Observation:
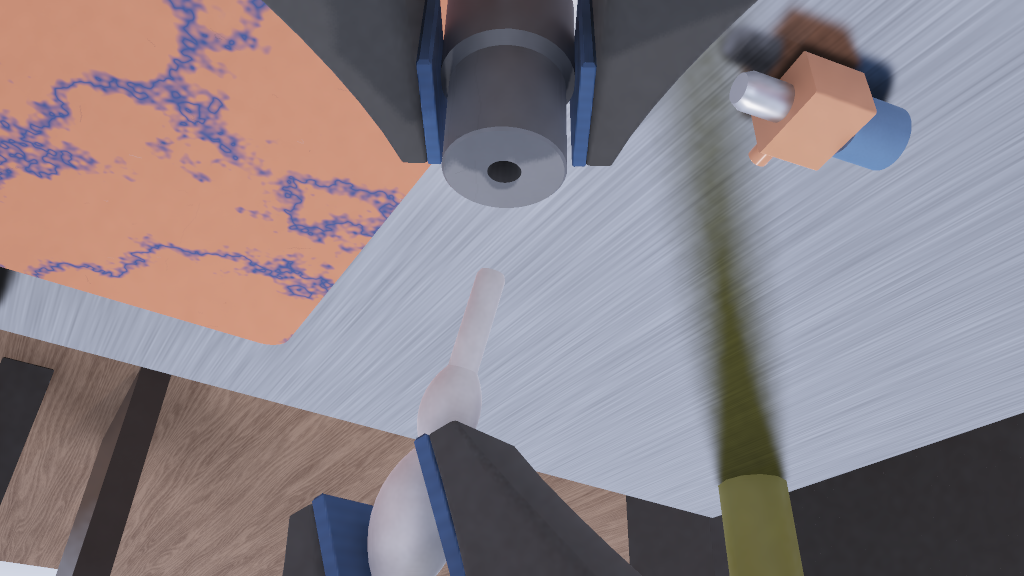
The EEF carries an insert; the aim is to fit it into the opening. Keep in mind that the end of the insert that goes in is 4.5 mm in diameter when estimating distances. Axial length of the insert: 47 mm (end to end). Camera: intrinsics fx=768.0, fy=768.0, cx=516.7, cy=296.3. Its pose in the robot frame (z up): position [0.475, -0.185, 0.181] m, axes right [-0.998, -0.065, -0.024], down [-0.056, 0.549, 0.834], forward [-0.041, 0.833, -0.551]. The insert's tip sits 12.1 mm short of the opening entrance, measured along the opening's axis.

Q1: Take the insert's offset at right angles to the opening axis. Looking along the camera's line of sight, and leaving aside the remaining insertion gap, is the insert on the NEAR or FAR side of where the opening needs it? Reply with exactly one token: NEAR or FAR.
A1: FAR
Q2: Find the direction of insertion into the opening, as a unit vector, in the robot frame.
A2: [0.01, -0.06, -1.00]
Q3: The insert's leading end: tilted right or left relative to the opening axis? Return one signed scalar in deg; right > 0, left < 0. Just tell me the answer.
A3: 14
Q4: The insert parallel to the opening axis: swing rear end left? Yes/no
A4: No
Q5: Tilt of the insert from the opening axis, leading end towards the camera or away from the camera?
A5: Towards
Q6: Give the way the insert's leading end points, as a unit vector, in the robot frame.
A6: [-0.23, -0.30, -0.92]
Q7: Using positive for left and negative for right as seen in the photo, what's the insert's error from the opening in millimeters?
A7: +1.1 mm
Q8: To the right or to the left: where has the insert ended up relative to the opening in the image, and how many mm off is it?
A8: To the left, 1.1 mm
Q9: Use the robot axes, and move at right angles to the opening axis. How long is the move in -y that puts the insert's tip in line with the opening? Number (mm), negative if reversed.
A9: 9.3
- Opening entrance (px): (504, 172)
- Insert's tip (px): (492, 272)
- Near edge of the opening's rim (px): (504, 160)
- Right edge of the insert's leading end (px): (504, 276)
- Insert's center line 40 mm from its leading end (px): (410, 537)
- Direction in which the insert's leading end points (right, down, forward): [0.27, -0.92, 0.26]
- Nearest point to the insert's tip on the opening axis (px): (501, 238)
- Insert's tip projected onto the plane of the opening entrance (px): (495, 208)
